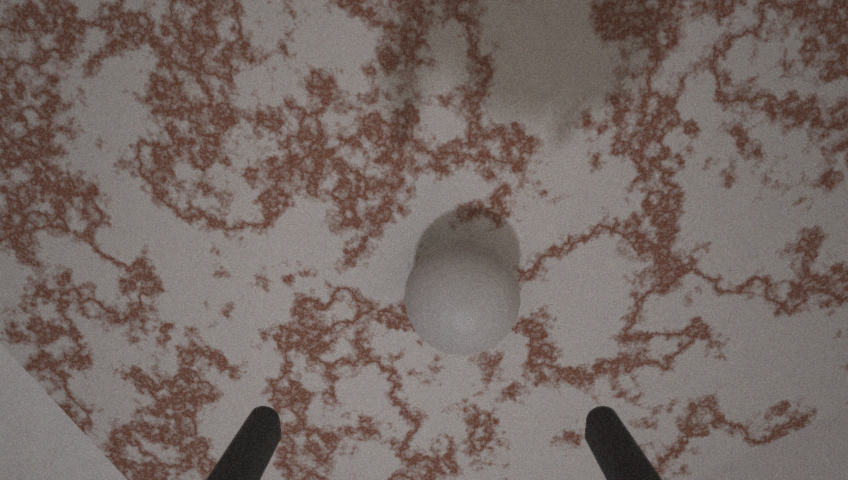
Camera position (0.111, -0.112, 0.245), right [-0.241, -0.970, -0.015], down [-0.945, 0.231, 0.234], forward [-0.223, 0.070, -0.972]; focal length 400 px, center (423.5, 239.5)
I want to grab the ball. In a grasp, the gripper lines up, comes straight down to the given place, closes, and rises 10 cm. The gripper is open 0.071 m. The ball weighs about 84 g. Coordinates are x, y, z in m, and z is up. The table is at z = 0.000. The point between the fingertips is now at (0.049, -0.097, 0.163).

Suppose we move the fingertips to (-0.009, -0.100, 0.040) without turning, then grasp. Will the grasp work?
No

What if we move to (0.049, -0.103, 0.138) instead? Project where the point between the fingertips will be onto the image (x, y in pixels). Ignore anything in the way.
(448, 362)

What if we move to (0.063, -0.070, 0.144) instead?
(324, 353)
